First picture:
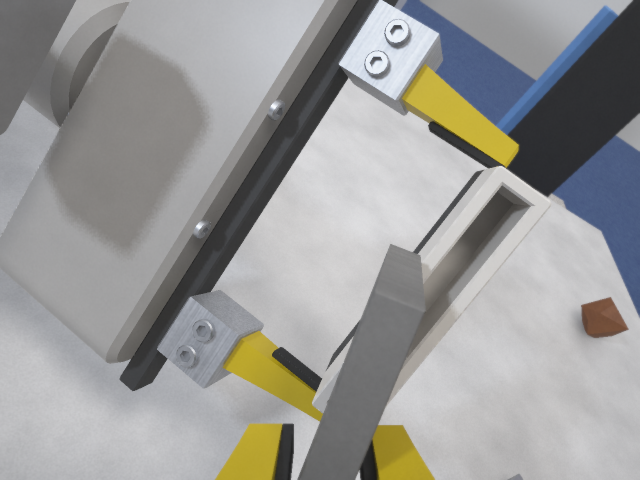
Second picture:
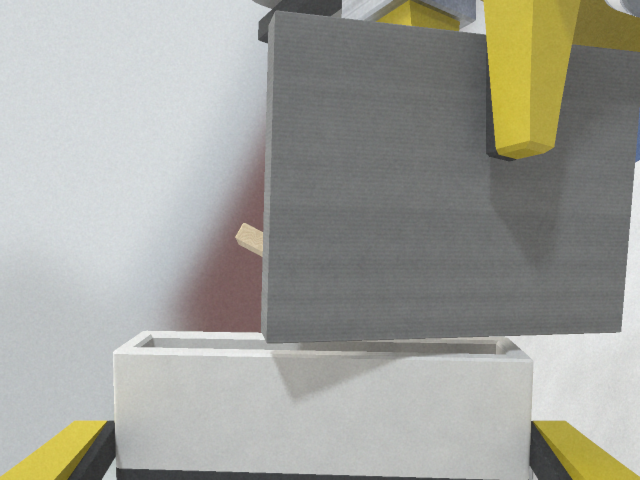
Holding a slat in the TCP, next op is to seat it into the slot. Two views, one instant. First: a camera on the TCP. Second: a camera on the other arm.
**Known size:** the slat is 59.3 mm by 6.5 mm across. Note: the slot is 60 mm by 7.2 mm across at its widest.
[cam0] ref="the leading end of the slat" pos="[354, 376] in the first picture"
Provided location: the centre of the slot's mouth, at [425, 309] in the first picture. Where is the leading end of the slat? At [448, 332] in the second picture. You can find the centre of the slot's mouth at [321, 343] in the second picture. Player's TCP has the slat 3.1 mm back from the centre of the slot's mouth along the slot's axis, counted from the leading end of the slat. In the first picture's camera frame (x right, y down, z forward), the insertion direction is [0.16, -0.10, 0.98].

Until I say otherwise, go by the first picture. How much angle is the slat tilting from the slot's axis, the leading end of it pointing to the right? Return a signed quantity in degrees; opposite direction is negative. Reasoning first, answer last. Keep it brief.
Leading end at [354, 376]
30 mm back along its center line: [334, 446]
If it were straight, that would be at [336, 442]
The difference has a component of 2.2 px to the left
At about 6.29 px/mm, that's 2.2 / 6.29 = 0.3 mm
Its back end leans asin(0.3 / 30) = 1° that way, so its leading end points to the right
=> 1

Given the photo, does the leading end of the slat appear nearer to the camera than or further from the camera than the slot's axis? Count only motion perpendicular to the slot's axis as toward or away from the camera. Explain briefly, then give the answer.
The first picture: leading end at [354, 376], slot at [425, 309]
The second picture: leading end at [448, 332], slot at [321, 343]
Let g be the gap along the axis, d the offset away from the first picture's camera, and s the offset to the right in the first picture
s ≈ -13.5 mm
In the first picture it looks 12.1 mm out along the axis: 0.22 g + 0.94 d + 0.25 s = 12.1
In the second picture it looks 1.9 mm out along the axis: 0.96 g + 0.13 d + 0.24 s = 1.9
Solving: g = 3.2 mm, d = 15.7 mm
=> further

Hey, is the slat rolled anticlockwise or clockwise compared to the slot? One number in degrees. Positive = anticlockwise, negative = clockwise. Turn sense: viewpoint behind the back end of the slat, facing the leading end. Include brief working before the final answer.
Across its leading end, its midline runs from [340, 370] to [368, 382]
Matched to the slot, that would run from [342, 367] to [366, 386]
So it's rolled about 16° anticlockwise
=> 16

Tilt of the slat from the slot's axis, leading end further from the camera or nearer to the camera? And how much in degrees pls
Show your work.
If it were straight, the slat would be seen about 21° from end-on
It's seen about 22° from end-on
Its back end leans 22 - 21 = 1° further from the camera, so its leading end points nearer to the camera
=> nearer, 1 deg

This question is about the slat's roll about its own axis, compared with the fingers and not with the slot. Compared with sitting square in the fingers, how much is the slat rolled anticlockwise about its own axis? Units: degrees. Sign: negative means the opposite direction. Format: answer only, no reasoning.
-20
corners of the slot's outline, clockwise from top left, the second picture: [137, 346], [152, 334], [496, 341], [509, 353]
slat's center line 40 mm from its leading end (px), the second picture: [462, 76]
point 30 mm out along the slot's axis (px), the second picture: [322, 163]
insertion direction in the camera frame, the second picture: [-0.01, 1.00, 0.09]
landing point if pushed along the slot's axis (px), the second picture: [448, 351]
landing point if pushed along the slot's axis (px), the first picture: [355, 371]
